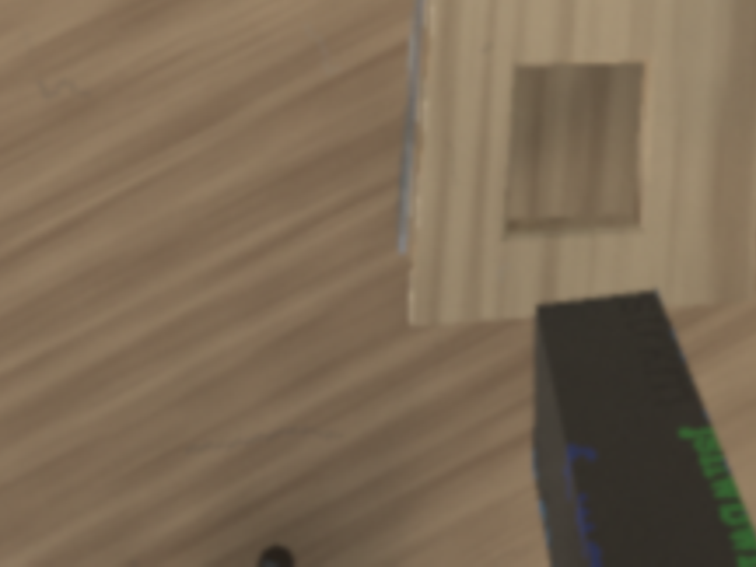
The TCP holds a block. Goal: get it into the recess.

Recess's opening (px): (580,147)
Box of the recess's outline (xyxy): [506, 62, 651, 235]
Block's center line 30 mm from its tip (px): (647,562)
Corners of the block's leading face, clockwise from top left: (541,307), (648,293), (647,437), (539,453)
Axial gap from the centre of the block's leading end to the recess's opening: 19.3 mm
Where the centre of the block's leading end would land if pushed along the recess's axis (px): (570,285)
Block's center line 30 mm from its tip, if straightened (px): (647,562)
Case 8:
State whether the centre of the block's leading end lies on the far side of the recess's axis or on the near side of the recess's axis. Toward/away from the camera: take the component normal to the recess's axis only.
Far side
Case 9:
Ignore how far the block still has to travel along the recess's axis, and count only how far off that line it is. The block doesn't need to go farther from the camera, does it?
No, it doesn't.
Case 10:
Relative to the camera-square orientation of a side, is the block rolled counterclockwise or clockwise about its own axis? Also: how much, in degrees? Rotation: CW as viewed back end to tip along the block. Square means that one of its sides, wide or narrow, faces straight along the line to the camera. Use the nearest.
Clockwise, 16 deg
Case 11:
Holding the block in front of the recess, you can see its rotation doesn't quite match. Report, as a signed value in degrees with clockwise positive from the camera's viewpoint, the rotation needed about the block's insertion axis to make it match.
+3 degrees
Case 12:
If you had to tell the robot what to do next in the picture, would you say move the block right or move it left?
I'd say move it right.
